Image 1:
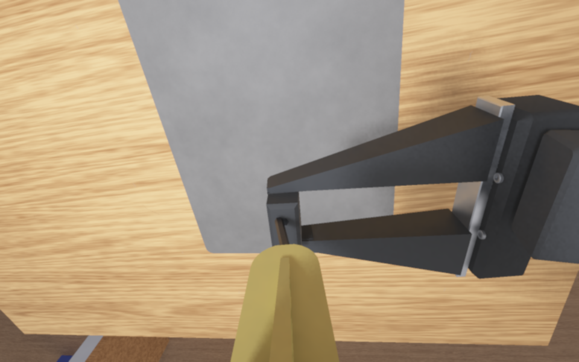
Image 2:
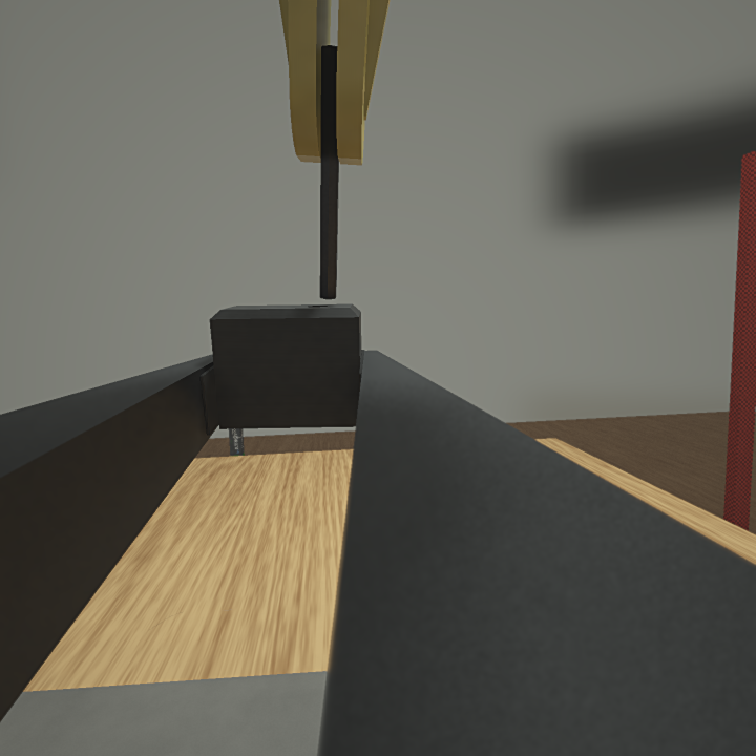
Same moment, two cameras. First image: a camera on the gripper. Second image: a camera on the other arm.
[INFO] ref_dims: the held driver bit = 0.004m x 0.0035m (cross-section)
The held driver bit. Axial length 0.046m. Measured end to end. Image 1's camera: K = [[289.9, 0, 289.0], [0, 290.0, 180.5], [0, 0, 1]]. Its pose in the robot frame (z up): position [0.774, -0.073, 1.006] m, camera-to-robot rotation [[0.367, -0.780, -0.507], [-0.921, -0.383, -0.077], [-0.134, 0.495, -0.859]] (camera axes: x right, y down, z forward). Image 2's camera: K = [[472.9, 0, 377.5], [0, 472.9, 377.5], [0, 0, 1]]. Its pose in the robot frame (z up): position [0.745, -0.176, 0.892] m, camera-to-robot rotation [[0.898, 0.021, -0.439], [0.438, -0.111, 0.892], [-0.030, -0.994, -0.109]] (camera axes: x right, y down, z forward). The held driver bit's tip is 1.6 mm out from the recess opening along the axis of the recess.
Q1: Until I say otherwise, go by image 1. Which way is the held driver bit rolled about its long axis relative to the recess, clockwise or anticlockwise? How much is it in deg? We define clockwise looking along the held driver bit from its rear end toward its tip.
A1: Unclear from this view: somewhere between 5° clockwise and 23° anticlockwise. I'd look again from closer, or from another side.
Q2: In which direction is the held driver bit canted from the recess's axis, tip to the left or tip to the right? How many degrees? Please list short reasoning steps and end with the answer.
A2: Tip at (278, 220)
10 mm back along its center line: (281, 232)
If it were straight, that would be at (277, 233)
The difference has a component of 4.0 px to the right
At about 2.27 px/mm, that's 4.0 / 2.27 = 1.8 mm
Its rear end leans asin(1.8 / 10) = 10° that way, so its tip points to the left
=> left, 10°
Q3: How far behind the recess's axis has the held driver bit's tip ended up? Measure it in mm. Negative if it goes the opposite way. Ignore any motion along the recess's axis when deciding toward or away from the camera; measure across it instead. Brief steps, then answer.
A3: Image 1: tip at (278, 220), recess at (283, 221)
Image 2: tip at (328, 297), recess at (317, 306)
Let g be the gap along the axis, d the offset away from image 1's camera, and s the offset to the right in image 1
s ≈ -2.5 mm
In image 1 it looks -0.5 mm out along the axis: 0.6 g + 0.8 d + 0.01 s = -0.5
In image 2 it looks 1.8 mm out along the axis: 1.0 g + 0.02 d - 0.06 s = 1.8
Solving: g = 1.7 mm, d = -1.9 mm
=> -1.9
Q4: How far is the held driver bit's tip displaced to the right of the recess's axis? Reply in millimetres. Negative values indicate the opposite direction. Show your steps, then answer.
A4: Tip at (278, 220), recess at (283, 221)
Gap along the axis ≈ 1.6 mm
Pushed straight in, it lands at (279, 218)
Its miss has a component of 5.2 px to the left
Scale that way ≈ 2.1 px/mm
Offset = 5.2 / 2.1 = 2.5 mm
=> -2.5
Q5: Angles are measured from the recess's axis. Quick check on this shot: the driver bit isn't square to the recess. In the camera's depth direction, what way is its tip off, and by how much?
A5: Away from the camera, 6°
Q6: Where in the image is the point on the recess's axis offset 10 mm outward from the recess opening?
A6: (283, 235)
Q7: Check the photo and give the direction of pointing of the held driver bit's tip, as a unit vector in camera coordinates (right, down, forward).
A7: [-0.16, -0.40, 0.90]
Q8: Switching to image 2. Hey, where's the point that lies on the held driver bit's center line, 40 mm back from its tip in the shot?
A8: (331, 87)
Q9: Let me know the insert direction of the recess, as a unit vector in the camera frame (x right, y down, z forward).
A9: [0.01, 0.98, 0.22]
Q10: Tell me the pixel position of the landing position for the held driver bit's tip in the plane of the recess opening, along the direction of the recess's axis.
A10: (328, 305)
